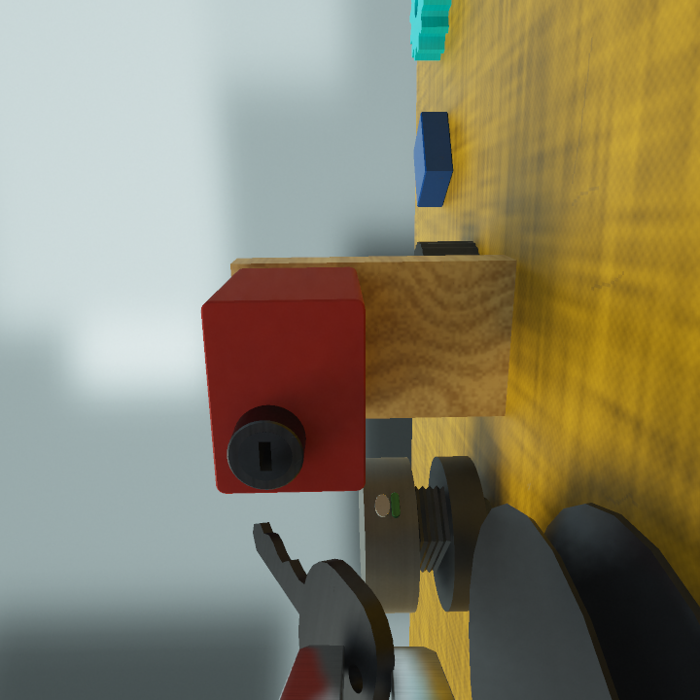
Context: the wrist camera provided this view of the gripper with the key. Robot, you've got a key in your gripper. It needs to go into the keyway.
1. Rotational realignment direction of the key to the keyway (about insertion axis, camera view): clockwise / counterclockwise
counterclockwise
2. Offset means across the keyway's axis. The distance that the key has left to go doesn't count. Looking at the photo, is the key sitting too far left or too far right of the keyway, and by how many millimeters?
Too far right, 2.0 mm
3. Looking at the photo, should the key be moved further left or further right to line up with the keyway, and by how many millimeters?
Further left, 2.0 mm
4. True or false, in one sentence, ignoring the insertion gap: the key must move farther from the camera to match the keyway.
False, it must not move farther from the camera.
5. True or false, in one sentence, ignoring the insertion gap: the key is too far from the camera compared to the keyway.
True, it is too far from the camera.
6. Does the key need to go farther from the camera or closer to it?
Closer to the camera, by 8.4 mm.
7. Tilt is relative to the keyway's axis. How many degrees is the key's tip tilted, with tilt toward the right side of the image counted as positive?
-27.5°
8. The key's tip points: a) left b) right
a
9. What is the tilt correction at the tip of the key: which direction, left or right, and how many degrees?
Right, 27.5°
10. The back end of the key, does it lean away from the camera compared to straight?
No
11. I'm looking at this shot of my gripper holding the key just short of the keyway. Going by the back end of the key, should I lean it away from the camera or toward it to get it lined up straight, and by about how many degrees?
Away from the camera, 7.5°
